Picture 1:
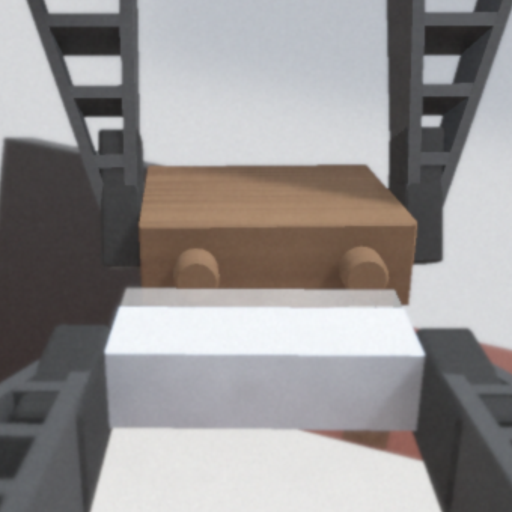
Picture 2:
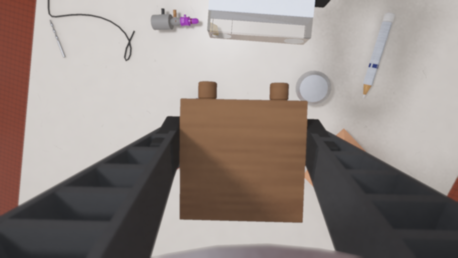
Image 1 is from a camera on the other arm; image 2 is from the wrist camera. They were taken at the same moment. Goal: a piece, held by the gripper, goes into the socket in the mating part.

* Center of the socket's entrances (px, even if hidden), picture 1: [259, 321]
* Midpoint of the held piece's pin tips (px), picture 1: [282, 281]
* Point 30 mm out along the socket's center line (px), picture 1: [255, 259]
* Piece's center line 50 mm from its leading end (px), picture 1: [259, 205]
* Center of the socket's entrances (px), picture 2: [257, 38]
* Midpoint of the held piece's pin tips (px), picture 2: [243, 82]
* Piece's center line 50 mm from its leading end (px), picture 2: [240, 200]
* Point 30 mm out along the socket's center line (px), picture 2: [251, 111]
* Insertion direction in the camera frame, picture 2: [0.08, -0.99, -0.08]
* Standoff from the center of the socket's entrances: 18.1 mm
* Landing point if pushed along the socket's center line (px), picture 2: [247, 37]
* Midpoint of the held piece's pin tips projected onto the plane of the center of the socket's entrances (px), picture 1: [287, 321]

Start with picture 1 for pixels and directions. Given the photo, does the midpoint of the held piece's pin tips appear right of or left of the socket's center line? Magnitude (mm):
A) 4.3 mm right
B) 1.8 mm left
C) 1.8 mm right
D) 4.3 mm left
A

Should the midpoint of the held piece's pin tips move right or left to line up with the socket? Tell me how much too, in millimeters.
Left, 4.3 mm

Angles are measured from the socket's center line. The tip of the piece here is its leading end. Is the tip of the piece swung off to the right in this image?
Yes.

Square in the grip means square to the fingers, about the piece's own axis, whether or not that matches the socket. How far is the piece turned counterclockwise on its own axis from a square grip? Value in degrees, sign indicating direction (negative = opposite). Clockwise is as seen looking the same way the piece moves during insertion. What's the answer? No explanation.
0.0
